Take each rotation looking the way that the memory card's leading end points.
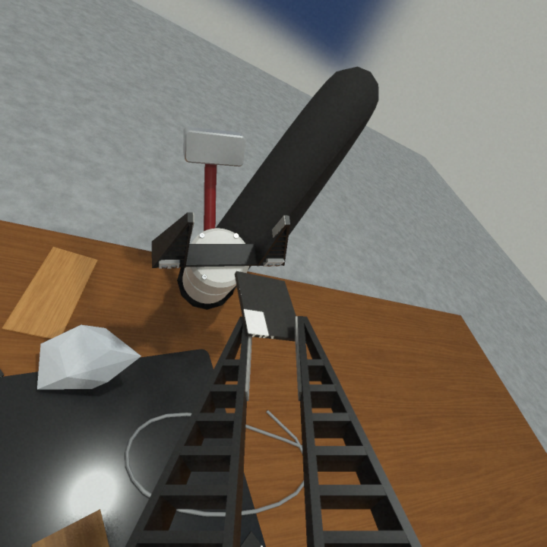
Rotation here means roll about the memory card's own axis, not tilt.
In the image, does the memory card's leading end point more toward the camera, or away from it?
away

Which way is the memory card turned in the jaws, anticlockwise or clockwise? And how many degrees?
clockwise, 28°
